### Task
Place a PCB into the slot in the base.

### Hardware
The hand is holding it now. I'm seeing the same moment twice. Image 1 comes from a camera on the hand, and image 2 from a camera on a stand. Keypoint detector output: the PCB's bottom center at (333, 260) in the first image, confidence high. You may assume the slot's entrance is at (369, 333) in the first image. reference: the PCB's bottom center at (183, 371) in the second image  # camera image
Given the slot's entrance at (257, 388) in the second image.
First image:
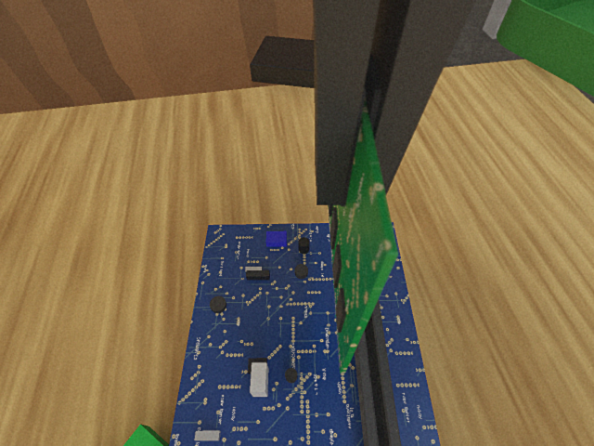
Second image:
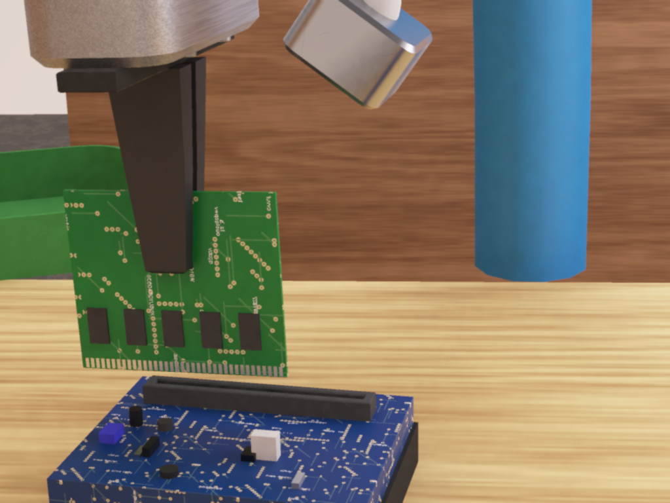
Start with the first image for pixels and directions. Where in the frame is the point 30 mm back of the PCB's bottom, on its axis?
(342, 207)
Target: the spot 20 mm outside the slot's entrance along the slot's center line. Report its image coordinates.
(380, 312)
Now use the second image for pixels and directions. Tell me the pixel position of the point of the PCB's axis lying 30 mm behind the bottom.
(176, 291)
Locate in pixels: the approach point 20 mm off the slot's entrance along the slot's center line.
(255, 336)
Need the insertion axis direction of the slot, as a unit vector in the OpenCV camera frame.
[0.02, 0.95, 0.31]
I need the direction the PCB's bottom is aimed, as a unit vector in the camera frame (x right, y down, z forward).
[0.05, 0.96, 0.29]
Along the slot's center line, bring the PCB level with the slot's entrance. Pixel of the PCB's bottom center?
(185, 396)
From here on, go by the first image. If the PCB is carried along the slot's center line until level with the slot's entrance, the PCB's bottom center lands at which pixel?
(332, 272)
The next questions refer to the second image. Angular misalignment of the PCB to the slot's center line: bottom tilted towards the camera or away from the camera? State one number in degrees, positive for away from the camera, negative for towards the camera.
-1
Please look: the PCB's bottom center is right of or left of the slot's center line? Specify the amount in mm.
left, 26 mm
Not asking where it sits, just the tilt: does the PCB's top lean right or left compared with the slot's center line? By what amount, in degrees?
left, 1°
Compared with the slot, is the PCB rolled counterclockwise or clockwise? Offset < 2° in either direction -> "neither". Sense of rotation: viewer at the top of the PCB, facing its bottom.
neither
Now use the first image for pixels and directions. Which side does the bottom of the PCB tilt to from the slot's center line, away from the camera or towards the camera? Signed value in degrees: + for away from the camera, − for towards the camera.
-2
